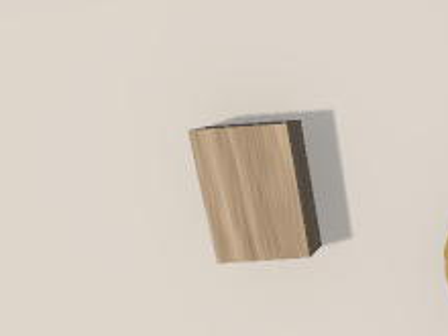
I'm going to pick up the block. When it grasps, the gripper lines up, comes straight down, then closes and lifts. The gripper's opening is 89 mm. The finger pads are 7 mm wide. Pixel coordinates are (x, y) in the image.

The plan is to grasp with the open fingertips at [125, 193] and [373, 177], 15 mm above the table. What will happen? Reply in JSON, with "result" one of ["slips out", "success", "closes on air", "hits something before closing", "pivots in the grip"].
{"result": "success"}
